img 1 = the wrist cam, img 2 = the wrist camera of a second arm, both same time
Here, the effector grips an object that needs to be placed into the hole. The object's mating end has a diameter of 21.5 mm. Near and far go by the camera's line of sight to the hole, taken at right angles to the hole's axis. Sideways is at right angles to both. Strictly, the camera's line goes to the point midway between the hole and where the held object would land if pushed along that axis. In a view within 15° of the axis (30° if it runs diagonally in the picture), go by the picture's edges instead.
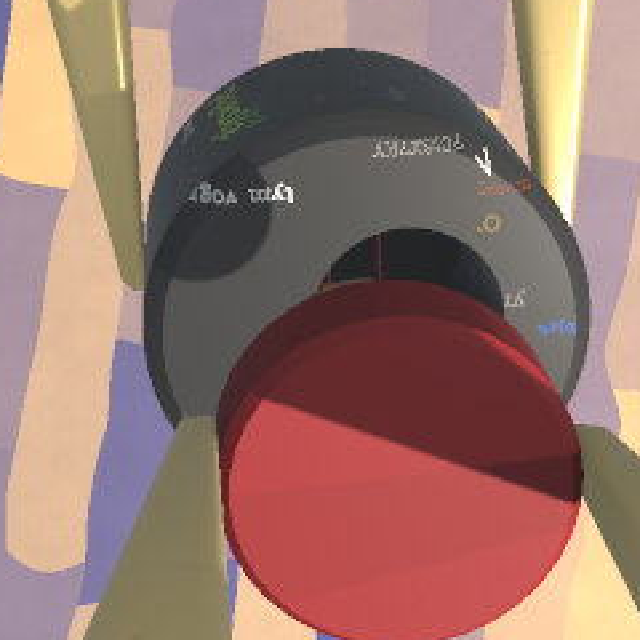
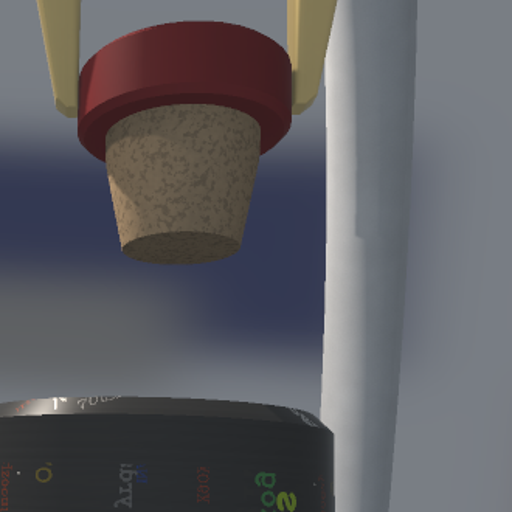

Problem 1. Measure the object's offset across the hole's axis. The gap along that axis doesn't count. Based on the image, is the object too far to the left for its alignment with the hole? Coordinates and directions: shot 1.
Yes
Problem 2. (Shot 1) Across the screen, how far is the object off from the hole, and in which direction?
6.1 mm to the left
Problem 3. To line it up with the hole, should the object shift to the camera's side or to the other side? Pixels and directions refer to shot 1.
the other side
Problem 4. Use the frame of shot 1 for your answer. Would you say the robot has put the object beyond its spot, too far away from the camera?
No
